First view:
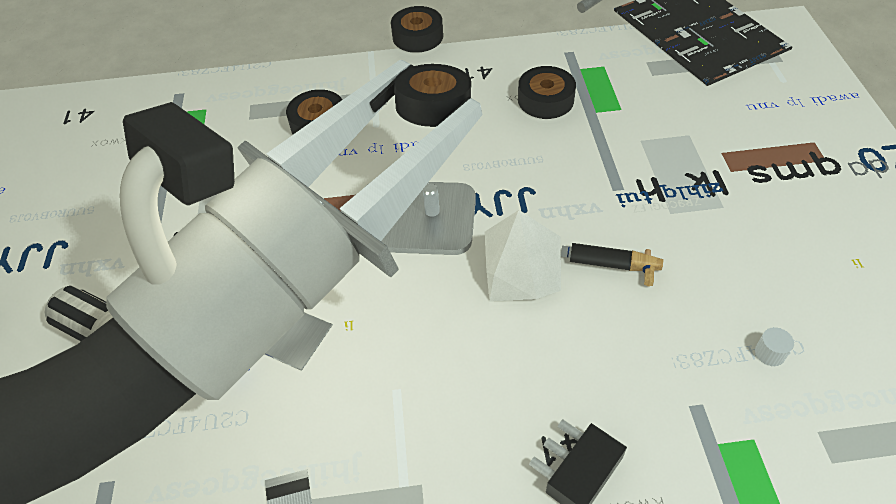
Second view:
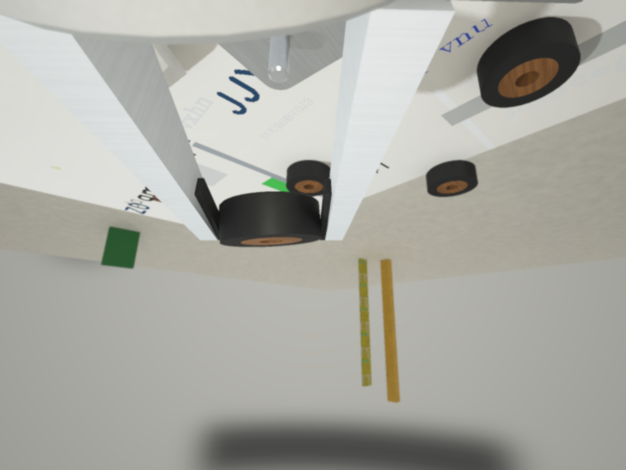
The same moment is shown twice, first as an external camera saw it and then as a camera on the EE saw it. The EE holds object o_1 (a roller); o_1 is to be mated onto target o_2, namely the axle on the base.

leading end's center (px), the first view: [433, 107]
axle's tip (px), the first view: [430, 187]
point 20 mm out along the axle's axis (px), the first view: [427, 163]
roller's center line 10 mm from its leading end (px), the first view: [432, 90]
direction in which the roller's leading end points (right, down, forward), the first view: [-0.01, 0.75, 0.66]
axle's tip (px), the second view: [278, 76]
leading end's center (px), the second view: [270, 204]
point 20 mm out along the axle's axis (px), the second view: [276, 114]
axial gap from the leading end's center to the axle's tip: 58.1 mm
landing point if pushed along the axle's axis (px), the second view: [276, 87]
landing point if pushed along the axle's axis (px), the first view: [439, 182]
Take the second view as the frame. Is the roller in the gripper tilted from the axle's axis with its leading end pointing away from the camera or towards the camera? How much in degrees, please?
8.8 degrees towards
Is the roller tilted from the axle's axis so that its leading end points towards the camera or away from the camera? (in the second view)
towards
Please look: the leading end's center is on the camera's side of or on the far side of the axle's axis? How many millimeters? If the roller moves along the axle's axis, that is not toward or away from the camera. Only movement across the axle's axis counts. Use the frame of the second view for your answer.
6.6 mm to the far side
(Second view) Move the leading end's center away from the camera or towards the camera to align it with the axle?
towards
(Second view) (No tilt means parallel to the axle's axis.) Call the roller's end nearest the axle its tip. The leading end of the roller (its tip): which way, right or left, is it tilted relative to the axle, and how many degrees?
Left, 6.1°
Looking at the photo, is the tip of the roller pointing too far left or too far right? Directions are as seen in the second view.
It's pointing too far left.
